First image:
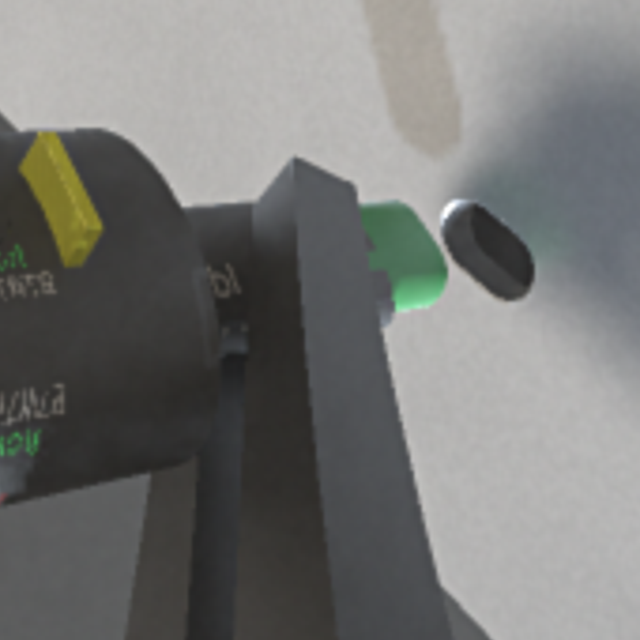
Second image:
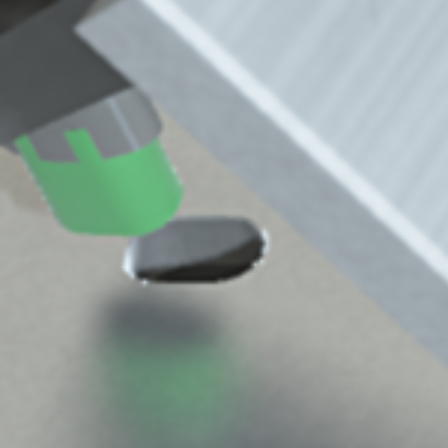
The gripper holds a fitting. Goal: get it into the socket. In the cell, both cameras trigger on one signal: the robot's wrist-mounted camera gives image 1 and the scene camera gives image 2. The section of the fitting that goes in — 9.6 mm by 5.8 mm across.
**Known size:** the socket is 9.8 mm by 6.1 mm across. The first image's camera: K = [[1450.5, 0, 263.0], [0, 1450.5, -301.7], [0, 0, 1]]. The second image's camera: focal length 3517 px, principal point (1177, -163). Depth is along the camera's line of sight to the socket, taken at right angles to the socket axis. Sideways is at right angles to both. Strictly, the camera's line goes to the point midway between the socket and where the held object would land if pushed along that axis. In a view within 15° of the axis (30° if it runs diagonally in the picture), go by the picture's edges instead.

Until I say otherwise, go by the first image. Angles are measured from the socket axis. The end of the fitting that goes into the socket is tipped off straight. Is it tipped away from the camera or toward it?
toward
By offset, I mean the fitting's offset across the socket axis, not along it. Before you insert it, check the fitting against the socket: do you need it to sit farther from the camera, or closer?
Closer
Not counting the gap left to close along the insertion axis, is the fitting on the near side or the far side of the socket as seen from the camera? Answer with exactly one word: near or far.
far
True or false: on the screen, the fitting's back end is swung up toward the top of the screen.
True
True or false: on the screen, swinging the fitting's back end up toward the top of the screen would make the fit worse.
True
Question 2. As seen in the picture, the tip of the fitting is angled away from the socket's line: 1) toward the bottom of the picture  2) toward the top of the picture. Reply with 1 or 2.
1
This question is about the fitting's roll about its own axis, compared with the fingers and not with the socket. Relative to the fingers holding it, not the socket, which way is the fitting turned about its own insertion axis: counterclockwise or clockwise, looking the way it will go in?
Counterclockwise
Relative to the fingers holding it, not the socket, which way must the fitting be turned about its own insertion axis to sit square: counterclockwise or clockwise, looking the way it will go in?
Clockwise
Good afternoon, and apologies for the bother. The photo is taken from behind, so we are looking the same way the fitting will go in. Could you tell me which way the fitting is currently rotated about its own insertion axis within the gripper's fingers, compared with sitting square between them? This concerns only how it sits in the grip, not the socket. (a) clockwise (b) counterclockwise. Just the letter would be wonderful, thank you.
b
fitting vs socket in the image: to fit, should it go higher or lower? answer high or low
low
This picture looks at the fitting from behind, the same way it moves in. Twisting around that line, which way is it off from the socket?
Clockwise.
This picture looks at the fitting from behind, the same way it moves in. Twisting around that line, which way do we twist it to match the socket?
Counterclockwise.
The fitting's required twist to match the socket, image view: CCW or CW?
CCW
